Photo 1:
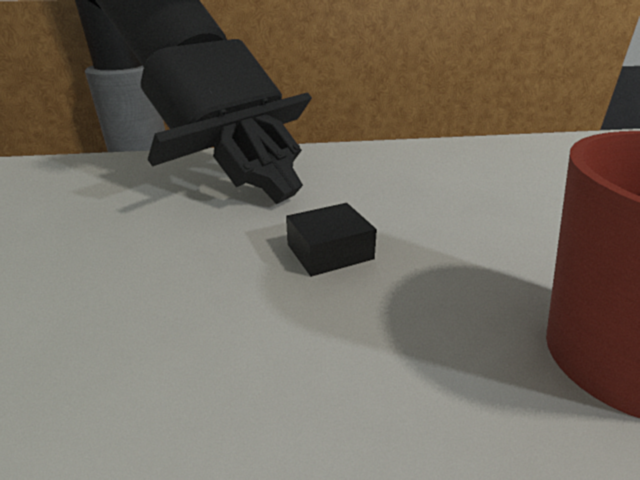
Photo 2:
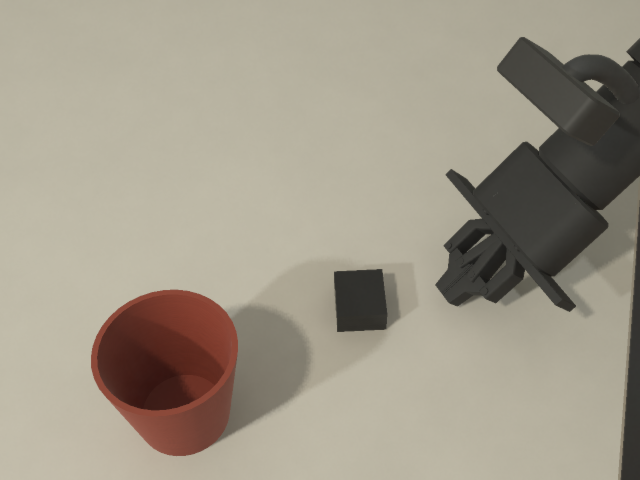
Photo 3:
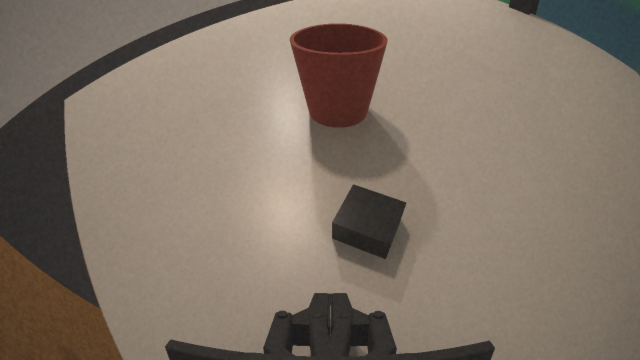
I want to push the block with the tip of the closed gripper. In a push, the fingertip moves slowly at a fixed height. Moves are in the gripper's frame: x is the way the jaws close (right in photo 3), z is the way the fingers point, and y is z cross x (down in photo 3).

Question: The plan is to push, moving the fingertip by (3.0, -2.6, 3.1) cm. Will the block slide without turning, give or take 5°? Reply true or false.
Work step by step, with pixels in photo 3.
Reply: The push goes from (330, 303) to (380, 237).
In photo 3, it goes mostly up.
The center of mass is at (369, 220).
The push's line passes right of the center of mass.
Pushing up, right of the center of mass, turns it counterclockwise.
Answer: false

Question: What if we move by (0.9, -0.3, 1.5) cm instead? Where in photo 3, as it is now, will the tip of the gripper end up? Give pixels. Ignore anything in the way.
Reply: (346, 285)
